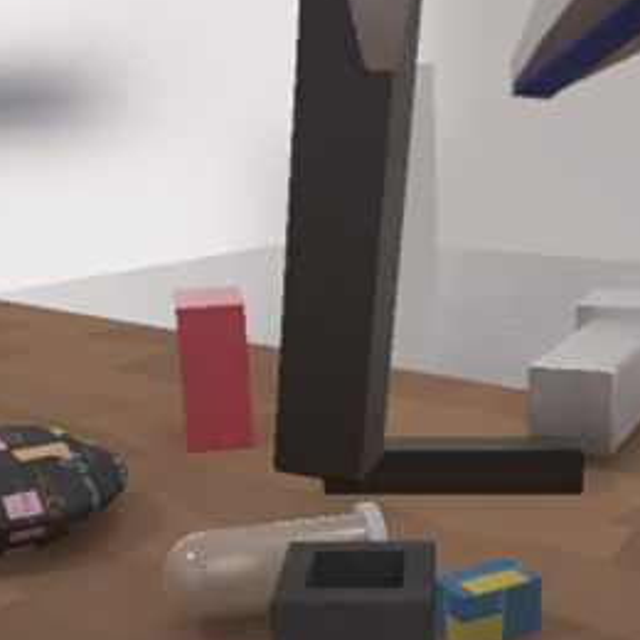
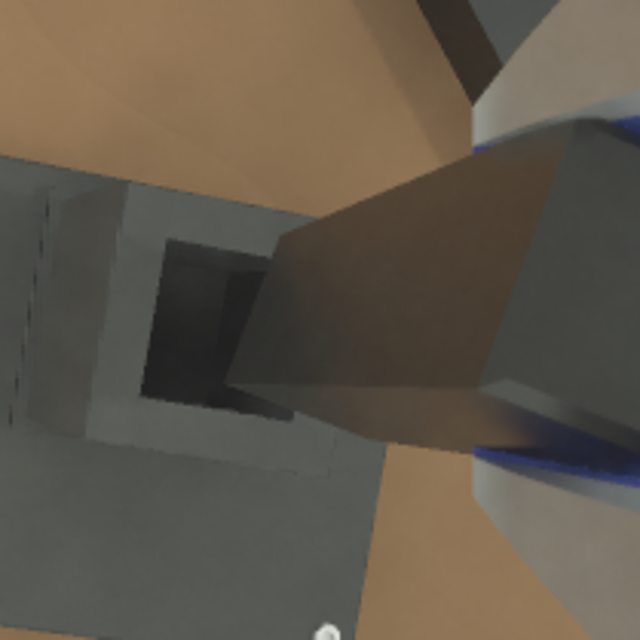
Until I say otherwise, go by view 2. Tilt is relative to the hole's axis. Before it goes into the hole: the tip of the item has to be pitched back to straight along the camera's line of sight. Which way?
Toward the lens

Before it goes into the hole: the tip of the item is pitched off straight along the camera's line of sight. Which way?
Away from the lens

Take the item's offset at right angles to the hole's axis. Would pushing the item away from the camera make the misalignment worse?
Yes

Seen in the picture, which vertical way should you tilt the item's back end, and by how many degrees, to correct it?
Down, 2°

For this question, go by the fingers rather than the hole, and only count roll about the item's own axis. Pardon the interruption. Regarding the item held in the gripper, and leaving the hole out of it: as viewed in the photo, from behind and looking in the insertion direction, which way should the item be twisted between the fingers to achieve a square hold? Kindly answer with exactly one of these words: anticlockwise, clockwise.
anticlockwise

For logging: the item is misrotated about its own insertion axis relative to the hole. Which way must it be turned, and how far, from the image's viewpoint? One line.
counterclockwise 11 degrees
